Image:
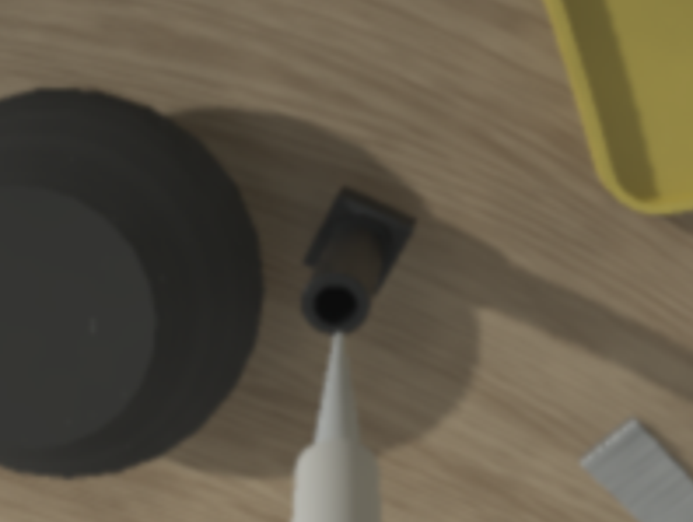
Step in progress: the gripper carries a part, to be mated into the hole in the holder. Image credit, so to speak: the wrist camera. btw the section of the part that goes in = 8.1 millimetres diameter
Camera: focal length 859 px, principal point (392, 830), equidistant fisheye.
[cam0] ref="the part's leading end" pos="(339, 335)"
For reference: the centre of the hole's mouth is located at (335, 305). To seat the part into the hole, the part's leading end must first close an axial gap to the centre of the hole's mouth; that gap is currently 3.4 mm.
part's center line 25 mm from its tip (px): (338, 402)
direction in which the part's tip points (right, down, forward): [-0.04, -0.87, 0.49]
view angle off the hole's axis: 18.3°
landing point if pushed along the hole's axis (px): (341, 330)
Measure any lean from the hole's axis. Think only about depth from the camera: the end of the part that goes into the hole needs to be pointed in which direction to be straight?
Away from the camera
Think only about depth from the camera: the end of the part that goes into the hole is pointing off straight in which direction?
Toward the camera
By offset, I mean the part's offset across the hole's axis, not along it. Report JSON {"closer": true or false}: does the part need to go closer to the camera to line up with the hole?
{"closer": true}
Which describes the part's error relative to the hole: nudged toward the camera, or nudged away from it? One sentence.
It's nudged away from the camera.
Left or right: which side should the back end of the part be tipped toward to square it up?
Left
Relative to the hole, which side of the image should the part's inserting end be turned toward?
Right
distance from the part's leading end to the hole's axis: 5.3 mm
